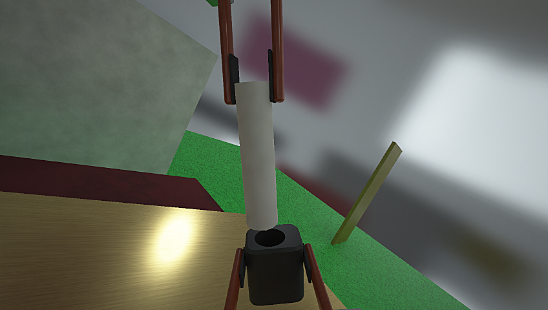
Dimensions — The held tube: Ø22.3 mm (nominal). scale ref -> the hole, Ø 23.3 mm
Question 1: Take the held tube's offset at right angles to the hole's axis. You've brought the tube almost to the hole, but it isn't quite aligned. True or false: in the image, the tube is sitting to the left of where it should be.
True
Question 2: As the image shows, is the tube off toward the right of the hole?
No
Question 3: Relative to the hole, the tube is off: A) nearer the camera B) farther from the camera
A
